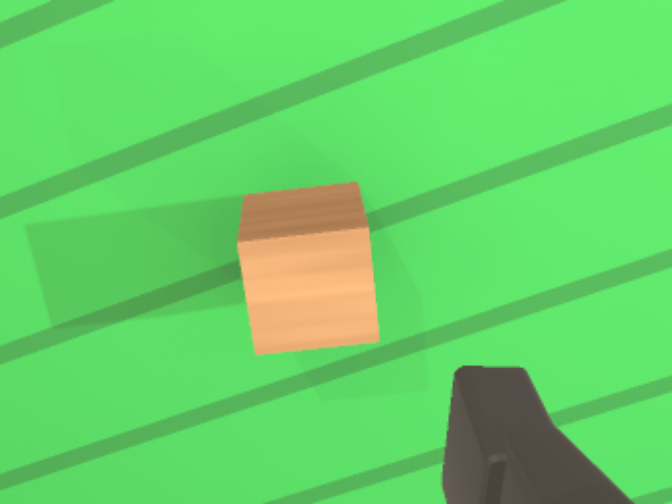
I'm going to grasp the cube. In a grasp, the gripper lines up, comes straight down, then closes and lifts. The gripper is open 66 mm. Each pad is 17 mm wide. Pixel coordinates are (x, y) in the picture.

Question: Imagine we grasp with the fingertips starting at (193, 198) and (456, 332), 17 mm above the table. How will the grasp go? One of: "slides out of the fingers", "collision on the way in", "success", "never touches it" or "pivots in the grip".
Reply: success
